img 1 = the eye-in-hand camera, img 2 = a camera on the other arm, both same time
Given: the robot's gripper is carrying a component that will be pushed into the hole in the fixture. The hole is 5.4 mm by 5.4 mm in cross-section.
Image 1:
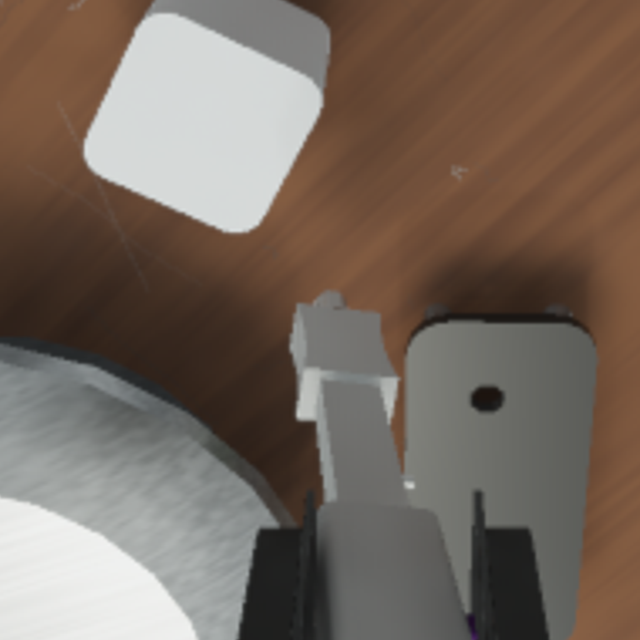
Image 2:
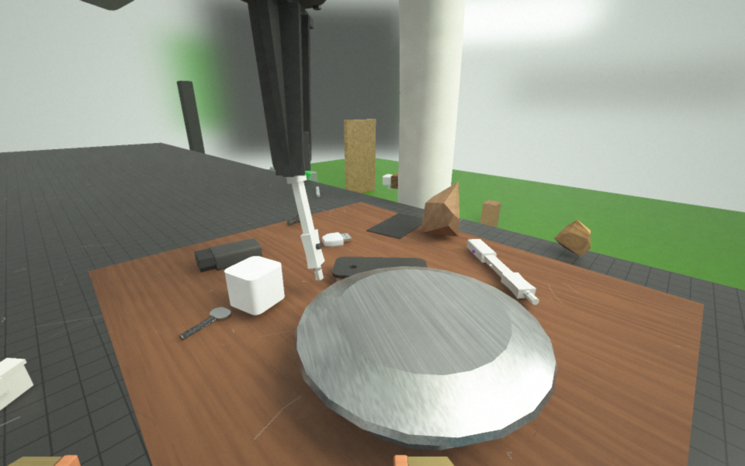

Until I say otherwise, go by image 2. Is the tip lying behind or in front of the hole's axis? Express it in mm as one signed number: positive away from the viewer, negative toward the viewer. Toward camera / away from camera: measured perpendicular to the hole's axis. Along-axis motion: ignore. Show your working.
Image 2: tip at (319, 278), hole at (353, 266)
Image 1: tip at (330, 304), hole at (487, 399)
Let g be the gap along the axis, d the offset away from image 2's camera, and s the offset to the right in image 2
s ≈ -24.2 mm
In image 2 it looks -7.7 mm out along the axis: 0.89 g + 0.46 d + 0.03 s = -7.7
In image 1 it looks -23.0 mm across the axis (right is positive): 1.0 d + 0.03 s = -23.0
Solving: g = 3.7 mm, d = -22.3 mm
Answer: -22.3

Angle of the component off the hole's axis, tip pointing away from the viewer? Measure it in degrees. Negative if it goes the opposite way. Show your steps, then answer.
If it were straight, the component would be seen about 61° from end-on
It's seen about 70° from end-on
Its back end leans 70 - 61 = 9° away from the viewer, so its tip points toward the viewer
Answer: -9

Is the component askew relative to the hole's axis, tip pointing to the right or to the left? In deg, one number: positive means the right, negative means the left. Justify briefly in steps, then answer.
Tip at (319, 278)
50 mm back along its center line: (303, 207)
If it were straight, that would be at (315, 208)
The difference has a component of 13.2 px to the left
At about 1.6 px/mm, that's 13.2 / 1.6 = 8.2 mm
Its back end leans asin(8.2 / 50) = 9° that way, so its tip points to the right
Answer: 9
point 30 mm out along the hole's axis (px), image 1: (500, 527)
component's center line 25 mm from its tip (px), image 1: (342, 372)
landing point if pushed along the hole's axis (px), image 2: (320, 283)
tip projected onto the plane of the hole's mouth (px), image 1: (331, 292)
